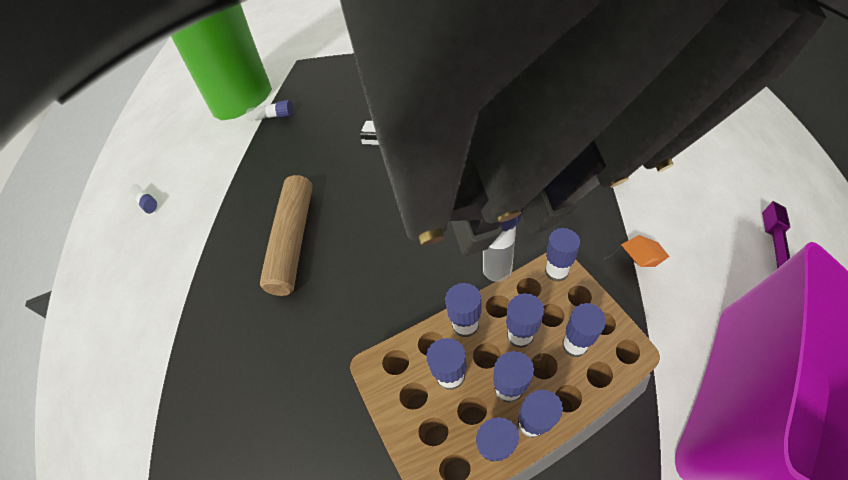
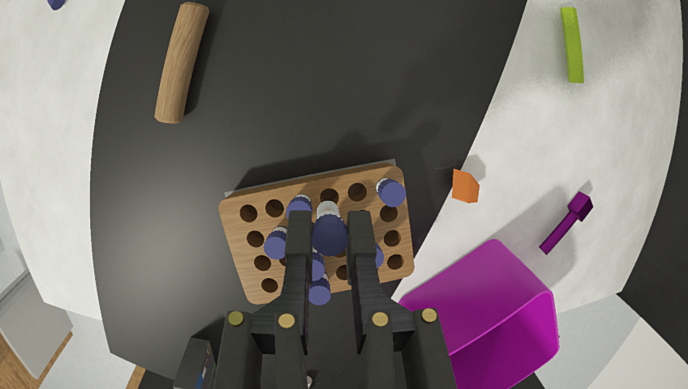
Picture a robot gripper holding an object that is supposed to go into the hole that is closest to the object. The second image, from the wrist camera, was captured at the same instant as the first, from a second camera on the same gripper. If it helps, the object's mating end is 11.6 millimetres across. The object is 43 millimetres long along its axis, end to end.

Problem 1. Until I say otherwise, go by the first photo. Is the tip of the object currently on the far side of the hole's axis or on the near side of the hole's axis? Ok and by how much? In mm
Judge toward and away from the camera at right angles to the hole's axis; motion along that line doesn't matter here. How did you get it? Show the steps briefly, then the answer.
The first photo: tip at (497, 270), hole at (498, 306)
The second photo: tip at (327, 210), hole at (329, 197)
Let g be the gap along the axis, d the offset away from the first photo's camera, and s the offset to the right in the first photo
s ≈ -1.2 mm
In the first photo it looks 14.1 mm out along the axis: 0.49 g + 0.87 d + 0.01 s = 14.1
In the second photo it looks 6.9 mm out along the axis: 0.22 g - 0.83 d + 0.51 s = 6.9
Solving: g = 30.5 mm, d = -1.0 mm
Final answer: 1.0 mm to the near side

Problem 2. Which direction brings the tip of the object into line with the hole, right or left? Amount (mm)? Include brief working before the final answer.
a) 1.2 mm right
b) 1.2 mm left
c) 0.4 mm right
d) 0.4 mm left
Tip at (497, 270), hole at (498, 306)
Gap along the axis ≈ 30.6 mm
Pushed straight in, it lands at (495, 308)
Its miss has a component of 2.6 px left
Scale that way ≈ 2.13 px/mm
Offset = 2.6 / 2.13 = 1.2 mm
Final answer: a
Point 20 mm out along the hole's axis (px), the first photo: (499, 283)
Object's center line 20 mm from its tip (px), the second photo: (328, 222)
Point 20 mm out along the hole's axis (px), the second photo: (330, 205)
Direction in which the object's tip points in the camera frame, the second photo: [-0.07, -0.20, 0.98]
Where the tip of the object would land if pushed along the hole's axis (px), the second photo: (326, 198)
